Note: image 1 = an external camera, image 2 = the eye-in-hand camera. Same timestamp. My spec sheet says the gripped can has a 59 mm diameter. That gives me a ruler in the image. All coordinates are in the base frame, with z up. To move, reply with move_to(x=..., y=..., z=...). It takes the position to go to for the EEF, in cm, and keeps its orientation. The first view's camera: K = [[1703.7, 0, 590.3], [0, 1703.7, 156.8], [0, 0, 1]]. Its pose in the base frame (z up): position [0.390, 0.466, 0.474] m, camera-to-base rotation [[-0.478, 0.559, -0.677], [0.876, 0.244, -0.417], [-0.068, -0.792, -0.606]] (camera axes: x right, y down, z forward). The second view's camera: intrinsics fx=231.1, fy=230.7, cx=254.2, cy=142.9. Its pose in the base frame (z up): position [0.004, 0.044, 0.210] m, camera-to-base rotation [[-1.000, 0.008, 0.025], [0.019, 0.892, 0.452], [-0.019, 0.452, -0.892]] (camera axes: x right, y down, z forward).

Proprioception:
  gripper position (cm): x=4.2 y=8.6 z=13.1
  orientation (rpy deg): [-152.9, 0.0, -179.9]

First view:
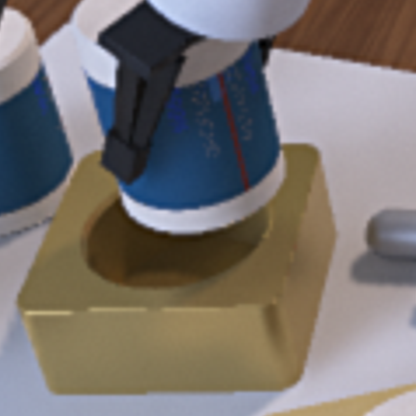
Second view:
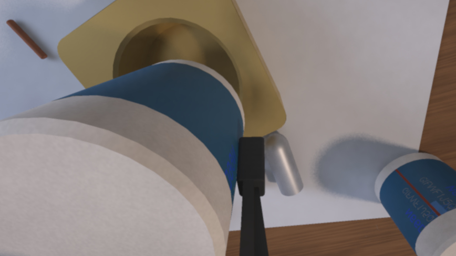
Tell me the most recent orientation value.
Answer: [-152.9, 0.0, -179.9]
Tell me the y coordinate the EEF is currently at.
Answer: 8.6 cm
